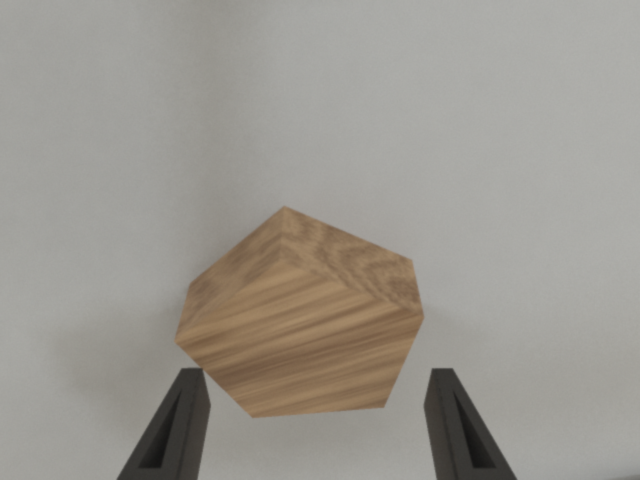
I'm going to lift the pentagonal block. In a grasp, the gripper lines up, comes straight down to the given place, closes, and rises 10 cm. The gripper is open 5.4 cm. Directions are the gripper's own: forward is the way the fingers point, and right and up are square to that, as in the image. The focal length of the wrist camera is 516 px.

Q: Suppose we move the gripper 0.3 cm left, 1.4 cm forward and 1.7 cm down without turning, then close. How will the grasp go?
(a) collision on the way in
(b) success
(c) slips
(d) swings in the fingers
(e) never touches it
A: b
